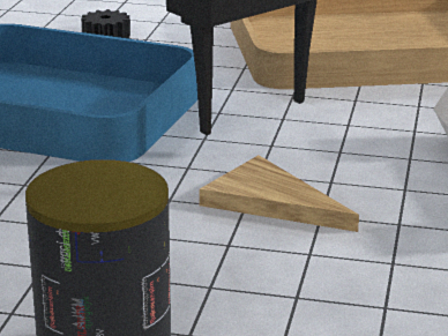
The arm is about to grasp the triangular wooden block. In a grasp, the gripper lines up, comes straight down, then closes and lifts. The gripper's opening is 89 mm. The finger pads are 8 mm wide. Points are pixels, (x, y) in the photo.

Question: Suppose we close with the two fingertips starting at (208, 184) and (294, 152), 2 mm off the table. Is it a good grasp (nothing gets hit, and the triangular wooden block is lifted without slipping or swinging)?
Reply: No
